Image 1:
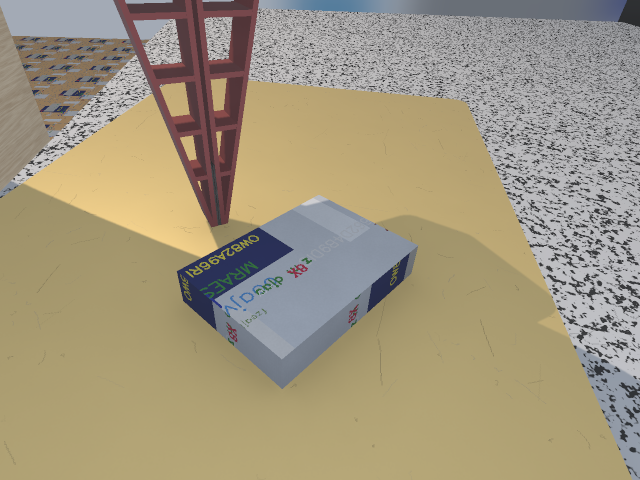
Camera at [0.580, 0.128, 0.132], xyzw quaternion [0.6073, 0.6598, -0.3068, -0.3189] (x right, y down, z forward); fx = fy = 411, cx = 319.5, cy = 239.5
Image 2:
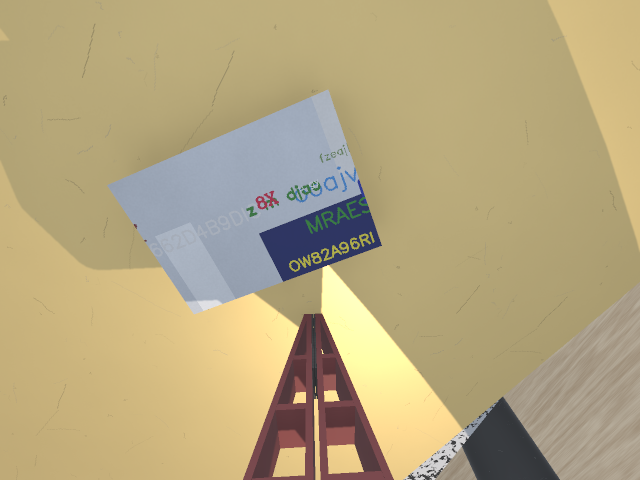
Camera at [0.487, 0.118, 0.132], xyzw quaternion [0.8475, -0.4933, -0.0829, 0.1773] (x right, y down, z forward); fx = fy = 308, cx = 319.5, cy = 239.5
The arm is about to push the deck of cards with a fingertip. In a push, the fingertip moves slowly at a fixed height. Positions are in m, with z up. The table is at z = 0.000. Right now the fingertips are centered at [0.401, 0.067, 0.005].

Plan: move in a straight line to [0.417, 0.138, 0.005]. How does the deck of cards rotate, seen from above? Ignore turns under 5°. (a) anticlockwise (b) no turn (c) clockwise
c

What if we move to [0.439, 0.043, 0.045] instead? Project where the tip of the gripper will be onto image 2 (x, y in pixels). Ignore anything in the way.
[426, 349]
